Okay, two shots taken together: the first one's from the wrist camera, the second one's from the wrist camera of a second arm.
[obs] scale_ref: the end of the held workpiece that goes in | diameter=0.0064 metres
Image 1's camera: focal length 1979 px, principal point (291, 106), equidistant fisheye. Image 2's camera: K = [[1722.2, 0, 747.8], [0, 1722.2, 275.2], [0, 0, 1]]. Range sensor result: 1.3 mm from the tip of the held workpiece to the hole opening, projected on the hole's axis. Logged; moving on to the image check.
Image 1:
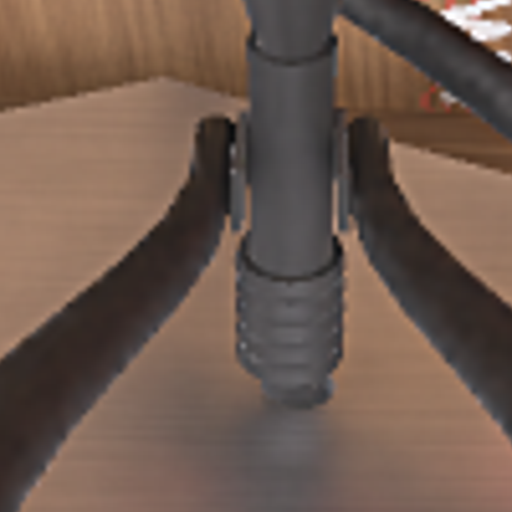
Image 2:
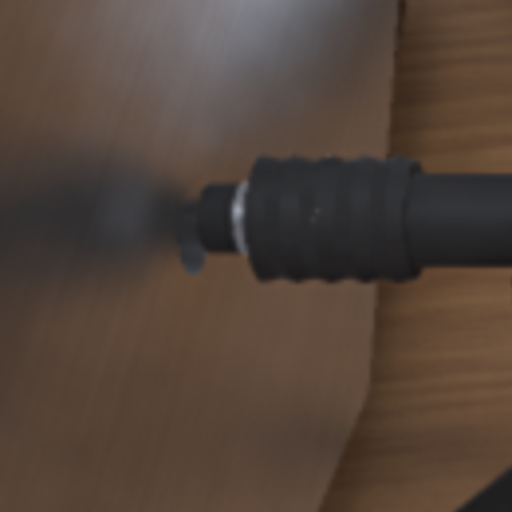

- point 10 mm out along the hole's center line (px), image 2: (302, 238)
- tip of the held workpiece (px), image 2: (207, 218)
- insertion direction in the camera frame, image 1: [-0.03, 0.79, 0.61]
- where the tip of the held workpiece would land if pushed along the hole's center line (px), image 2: (194, 218)
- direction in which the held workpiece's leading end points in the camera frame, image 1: [-0.01, 0.81, 0.58]
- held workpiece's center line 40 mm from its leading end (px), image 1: (291, 79)
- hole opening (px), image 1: (303, 386)
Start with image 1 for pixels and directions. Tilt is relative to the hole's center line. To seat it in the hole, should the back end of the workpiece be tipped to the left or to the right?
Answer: right
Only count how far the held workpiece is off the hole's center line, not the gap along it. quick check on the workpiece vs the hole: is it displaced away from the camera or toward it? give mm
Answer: toward the camera, 0.9 mm
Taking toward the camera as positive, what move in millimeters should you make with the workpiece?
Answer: -0.9 mm
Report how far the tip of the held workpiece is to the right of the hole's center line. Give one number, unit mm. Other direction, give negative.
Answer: -1.5
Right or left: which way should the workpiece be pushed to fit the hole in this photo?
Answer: It should be pushed to the right.
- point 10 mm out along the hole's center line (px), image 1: (306, 319)
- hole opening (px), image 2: (193, 237)
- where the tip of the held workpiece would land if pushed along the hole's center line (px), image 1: (289, 391)
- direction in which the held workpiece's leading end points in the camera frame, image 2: [-1.00, -0.01, 0.02]
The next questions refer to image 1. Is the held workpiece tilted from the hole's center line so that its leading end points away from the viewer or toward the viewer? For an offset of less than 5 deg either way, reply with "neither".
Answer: neither
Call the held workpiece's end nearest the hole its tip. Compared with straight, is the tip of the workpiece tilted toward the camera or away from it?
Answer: The tip is tilted 2° toward the camera.
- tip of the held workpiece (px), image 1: (289, 383)
